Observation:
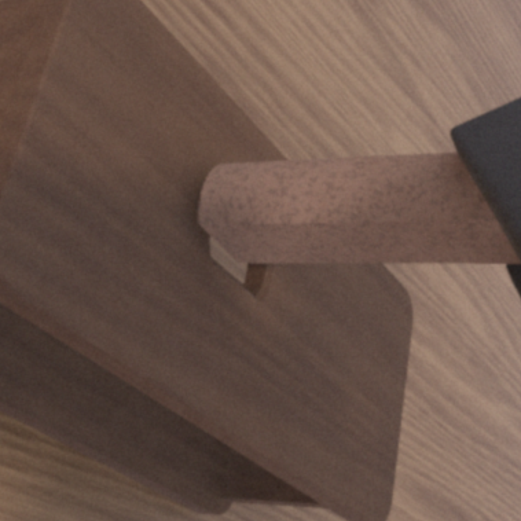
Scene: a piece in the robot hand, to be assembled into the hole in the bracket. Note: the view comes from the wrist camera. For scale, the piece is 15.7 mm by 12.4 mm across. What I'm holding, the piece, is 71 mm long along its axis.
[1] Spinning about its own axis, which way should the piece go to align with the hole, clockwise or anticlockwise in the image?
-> It should go clockwise.
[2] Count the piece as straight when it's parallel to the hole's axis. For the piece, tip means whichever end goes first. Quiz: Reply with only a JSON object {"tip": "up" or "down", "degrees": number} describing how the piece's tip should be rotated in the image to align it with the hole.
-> {"tip": "down", "degrees": 5.0}
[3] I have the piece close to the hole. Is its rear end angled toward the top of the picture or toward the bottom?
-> Bottom
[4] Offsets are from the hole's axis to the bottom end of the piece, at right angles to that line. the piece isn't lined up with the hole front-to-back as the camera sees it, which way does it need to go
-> back, away from the camera
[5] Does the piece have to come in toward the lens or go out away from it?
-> out
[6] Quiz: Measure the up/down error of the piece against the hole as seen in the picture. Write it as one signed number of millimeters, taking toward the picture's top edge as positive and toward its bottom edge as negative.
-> +5 mm
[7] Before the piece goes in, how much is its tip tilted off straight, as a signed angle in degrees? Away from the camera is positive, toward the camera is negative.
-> -5.5°
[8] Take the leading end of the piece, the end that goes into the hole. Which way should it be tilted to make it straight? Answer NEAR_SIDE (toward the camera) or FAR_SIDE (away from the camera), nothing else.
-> FAR_SIDE
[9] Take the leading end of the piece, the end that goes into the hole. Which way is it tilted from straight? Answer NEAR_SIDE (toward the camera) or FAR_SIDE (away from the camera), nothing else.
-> NEAR_SIDE
